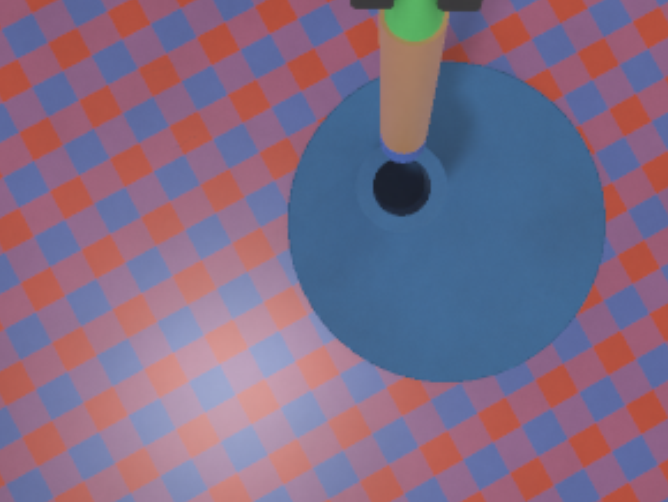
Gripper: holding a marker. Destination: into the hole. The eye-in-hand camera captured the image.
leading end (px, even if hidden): [402, 141]
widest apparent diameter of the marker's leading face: 38 px
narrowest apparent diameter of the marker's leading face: 37 px
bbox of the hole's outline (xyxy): [372, 157, 430, 216]
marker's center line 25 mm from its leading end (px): [404, 121]
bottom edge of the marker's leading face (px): [403, 160]
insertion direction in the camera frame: [-0.04, 0.08, 1.00]
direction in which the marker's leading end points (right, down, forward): [-0.04, 0.28, 0.96]

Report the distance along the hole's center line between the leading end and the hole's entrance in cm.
Unclear from nearly end-on: roughly 0 to 2.8 cm. A look from the side would help.
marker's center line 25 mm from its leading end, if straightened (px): [404, 140]
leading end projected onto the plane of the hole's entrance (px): [402, 142]

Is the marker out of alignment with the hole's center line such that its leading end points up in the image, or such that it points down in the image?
down

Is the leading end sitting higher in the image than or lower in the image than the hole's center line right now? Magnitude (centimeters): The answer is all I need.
1.3 cm higher
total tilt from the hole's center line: 12°
